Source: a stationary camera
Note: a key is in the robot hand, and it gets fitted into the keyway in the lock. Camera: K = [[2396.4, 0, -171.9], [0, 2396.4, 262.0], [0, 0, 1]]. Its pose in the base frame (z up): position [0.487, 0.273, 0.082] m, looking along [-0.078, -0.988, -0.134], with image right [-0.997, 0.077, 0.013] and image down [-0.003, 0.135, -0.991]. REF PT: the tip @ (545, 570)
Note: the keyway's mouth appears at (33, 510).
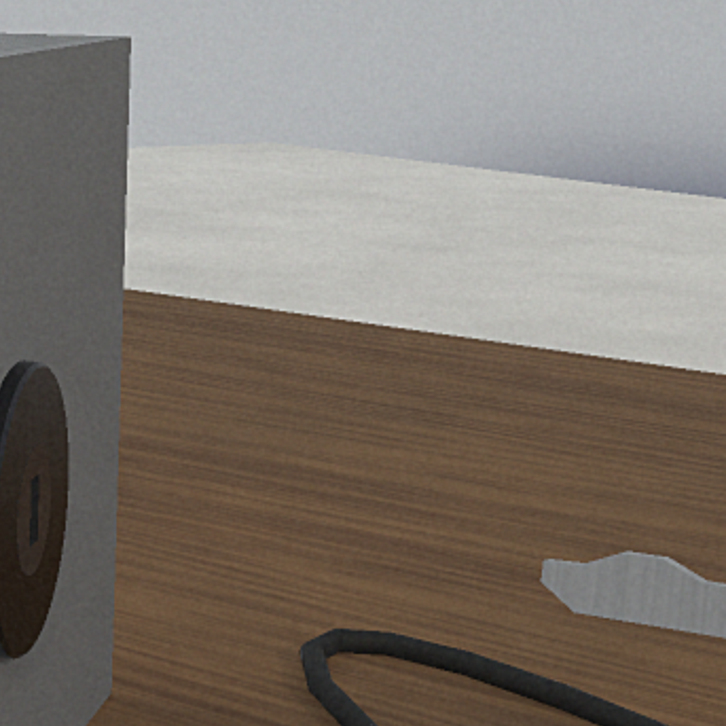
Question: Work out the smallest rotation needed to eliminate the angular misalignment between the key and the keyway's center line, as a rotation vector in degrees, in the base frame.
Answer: [0, 1, 11]
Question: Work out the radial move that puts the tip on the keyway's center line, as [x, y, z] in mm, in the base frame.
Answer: [0.0, -0.1, 1.0]
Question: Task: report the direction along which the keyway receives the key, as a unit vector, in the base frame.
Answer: [0.91, -0.41, 0.00]
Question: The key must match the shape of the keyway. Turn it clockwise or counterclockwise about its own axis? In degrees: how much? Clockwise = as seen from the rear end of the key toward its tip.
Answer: 9° counterclockwise
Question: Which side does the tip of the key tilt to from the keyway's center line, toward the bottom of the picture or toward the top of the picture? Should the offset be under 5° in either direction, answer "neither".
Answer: neither
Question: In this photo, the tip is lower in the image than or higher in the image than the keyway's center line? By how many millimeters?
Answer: 1.0 mm lower
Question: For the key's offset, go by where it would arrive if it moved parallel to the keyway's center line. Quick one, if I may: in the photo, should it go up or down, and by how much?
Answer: Up, 1.0 mm
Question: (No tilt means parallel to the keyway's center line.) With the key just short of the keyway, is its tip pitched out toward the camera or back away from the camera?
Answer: Back away from the camera
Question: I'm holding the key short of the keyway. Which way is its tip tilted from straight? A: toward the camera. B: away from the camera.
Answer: B
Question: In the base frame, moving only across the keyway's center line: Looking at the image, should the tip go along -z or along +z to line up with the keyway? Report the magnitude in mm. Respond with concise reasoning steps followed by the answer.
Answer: Move toward the bottom of the picture ≈ -1.0 mm, along [0.10, 0.22, -0.97]
Move to the far side ≈ -0.2 mm, along [-0.40, -0.89, -0.24]
z: -1.0 × -0.97 + -0.2 × -0.24 = 1.0 mm
=> 1.0 mm +z
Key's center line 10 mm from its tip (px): (667, 589)
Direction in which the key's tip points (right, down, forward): [-0.86, -0.10, 0.49]
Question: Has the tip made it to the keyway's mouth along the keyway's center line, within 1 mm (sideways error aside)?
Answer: No
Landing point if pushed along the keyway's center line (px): (33, 521)
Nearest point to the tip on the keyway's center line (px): (546, 558)
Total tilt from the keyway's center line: 11°
